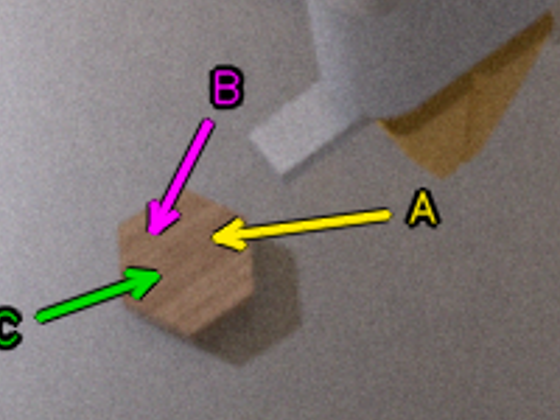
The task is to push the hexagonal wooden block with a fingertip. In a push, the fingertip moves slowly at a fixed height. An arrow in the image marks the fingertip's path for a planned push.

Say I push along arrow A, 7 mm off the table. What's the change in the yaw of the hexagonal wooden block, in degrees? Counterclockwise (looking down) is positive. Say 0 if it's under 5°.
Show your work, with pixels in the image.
The push goes from [386, 214] to [218, 237].
In the image, it goes mostly left.
The center of mass is at [186, 264].
The push's line passes above the center of mass.
Pushing left, above the center of mass, turns it counterclockwise.
Answer: 28
